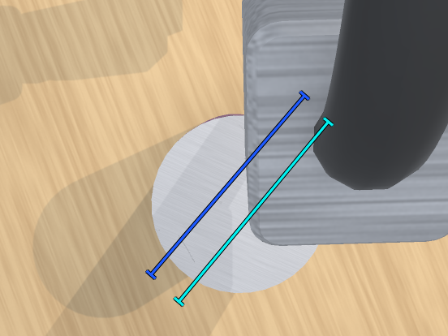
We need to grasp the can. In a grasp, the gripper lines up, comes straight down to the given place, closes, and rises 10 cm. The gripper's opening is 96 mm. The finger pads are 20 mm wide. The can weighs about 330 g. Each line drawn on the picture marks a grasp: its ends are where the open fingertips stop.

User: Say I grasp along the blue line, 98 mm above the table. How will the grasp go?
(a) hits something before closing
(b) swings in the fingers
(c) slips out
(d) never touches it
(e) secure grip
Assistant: e
